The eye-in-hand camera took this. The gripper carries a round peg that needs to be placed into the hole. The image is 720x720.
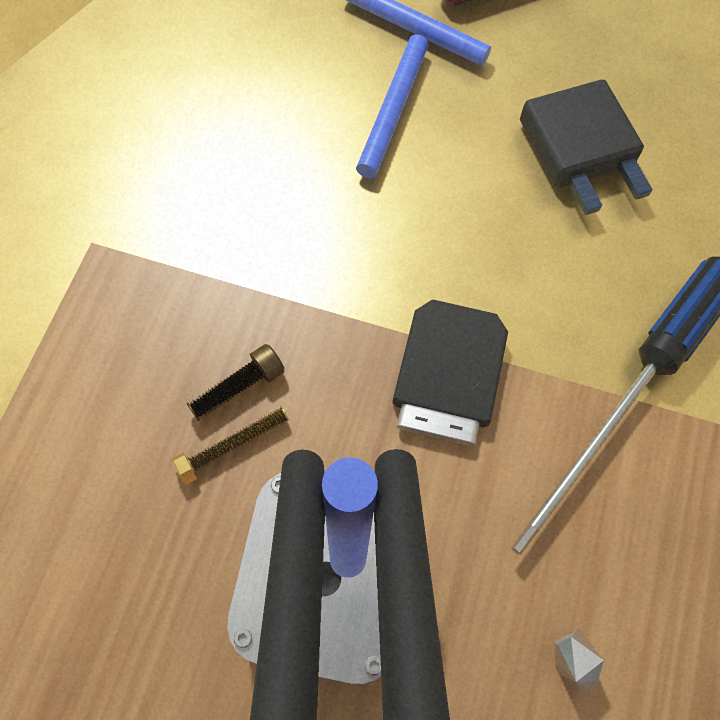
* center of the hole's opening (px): [324, 578]
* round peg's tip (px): [348, 558]
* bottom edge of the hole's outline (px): [324, 596]
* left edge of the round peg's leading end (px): [329, 558]
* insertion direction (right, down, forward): [-0.02, 0.38, 0.93]
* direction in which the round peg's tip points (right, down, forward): [-0.03, 0.40, 0.92]

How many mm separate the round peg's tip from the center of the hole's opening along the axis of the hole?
Unclear when looking along the axis: roughly 30 to 54 mm. A side view would settle it.
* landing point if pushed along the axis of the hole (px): [348, 576]
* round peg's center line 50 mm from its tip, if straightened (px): [347, 519]
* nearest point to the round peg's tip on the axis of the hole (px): [320, 561]

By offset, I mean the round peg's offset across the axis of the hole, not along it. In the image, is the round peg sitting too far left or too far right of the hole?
Right

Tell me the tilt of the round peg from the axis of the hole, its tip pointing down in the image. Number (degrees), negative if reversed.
1

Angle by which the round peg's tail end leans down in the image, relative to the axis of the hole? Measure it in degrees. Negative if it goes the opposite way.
-1

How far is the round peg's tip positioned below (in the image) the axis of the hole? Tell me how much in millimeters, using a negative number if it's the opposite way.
-0.7

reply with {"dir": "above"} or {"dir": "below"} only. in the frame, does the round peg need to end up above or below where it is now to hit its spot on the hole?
{"dir": "below"}
